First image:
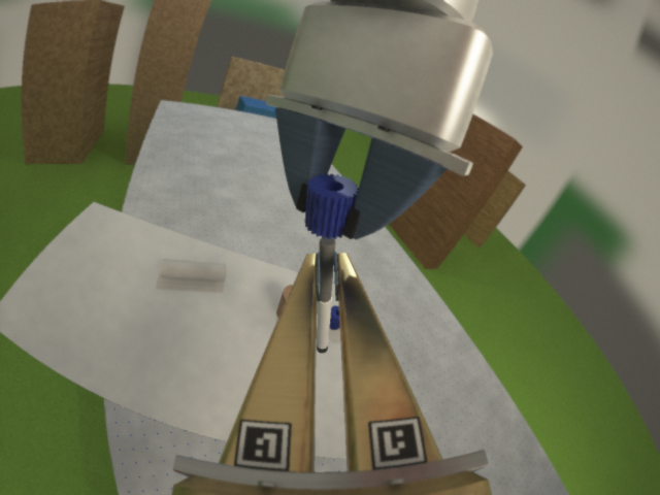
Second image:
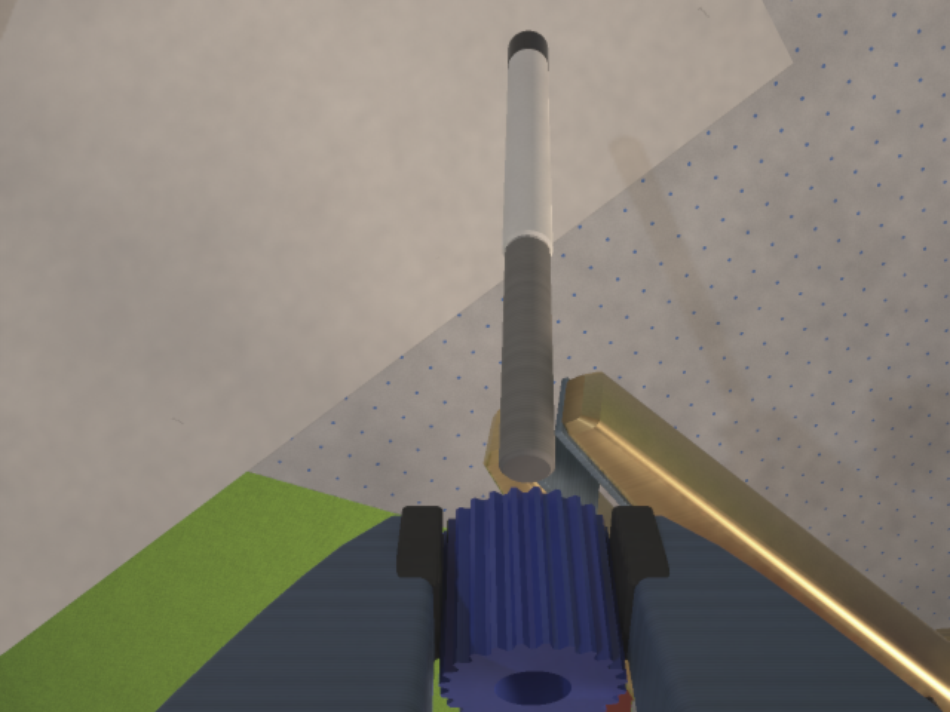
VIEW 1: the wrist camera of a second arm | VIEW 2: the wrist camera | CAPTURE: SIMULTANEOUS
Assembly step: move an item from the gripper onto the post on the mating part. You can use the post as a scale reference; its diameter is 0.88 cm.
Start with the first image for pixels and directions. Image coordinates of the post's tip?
[327, 240]
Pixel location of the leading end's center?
[328, 224]
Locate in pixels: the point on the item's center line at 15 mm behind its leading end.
[331, 199]
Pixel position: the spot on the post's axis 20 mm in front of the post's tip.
[329, 211]
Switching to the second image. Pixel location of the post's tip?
[527, 469]
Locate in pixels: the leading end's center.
[525, 536]
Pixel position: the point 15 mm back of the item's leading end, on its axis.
[530, 631]
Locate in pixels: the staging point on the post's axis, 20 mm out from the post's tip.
[526, 588]
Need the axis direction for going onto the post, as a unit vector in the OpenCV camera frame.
[0.04, -0.74, 0.67]
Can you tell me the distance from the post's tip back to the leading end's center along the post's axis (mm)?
11.7 mm
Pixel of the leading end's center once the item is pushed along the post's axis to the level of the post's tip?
[525, 470]
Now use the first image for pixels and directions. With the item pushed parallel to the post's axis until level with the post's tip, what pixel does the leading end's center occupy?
[327, 240]
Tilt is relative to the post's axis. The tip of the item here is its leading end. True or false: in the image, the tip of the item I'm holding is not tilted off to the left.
False
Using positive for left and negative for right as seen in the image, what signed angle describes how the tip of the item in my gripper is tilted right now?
4°
